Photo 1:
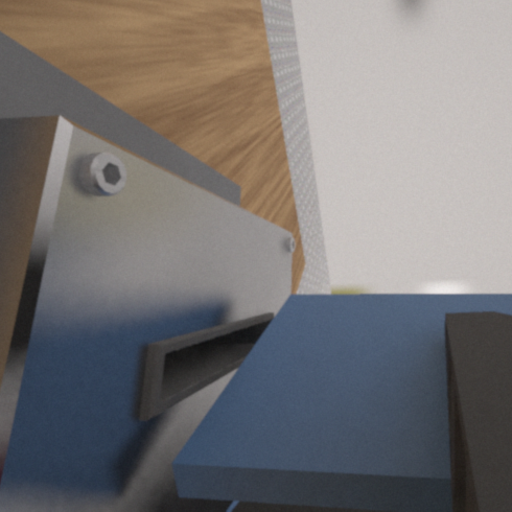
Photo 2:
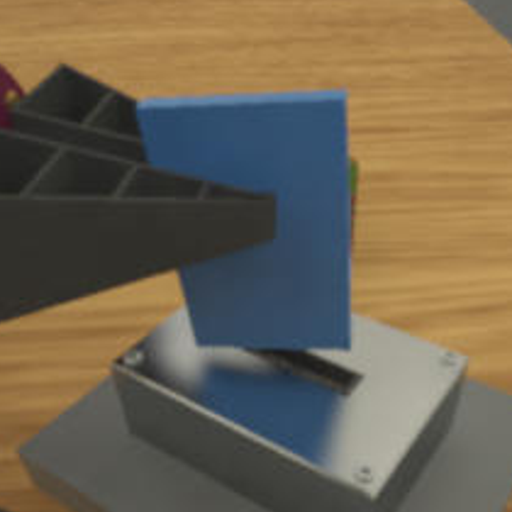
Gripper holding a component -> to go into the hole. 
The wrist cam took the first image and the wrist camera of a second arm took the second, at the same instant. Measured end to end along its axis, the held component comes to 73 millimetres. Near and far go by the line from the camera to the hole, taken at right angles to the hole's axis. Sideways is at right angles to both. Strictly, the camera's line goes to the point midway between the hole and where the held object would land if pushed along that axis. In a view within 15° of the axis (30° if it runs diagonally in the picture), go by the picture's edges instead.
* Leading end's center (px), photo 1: (252, 362)
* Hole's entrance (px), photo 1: (235, 346)
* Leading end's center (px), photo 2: (273, 343)
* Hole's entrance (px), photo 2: (284, 351)
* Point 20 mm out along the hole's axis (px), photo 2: (283, 301)
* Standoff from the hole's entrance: 0.0047 m
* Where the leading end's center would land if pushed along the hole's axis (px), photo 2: (273, 354)
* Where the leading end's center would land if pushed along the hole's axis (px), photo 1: (230, 363)
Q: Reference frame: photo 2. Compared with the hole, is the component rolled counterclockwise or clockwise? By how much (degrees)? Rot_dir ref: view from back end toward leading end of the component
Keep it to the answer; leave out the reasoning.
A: Counterclockwise, 26°
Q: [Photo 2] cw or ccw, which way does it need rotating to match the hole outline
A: cw
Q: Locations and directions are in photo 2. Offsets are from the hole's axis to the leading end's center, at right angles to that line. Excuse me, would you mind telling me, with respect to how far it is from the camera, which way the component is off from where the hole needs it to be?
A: Too near the camera
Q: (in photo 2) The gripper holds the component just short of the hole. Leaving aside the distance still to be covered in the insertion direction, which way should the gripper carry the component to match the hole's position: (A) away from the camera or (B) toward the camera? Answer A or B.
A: A
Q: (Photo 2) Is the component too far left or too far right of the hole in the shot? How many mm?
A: Left, 3.4 mm
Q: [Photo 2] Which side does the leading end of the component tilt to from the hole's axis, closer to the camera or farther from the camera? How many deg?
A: Closer, 1°
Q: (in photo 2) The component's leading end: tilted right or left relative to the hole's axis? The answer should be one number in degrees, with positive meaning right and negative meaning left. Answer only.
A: 5
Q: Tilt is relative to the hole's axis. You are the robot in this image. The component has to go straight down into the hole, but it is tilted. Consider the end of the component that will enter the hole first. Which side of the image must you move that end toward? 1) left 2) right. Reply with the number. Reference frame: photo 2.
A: 1
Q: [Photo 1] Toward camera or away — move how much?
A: 1.5 mm away from the camera.
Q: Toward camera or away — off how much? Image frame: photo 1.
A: 1.5 mm toward the camera.
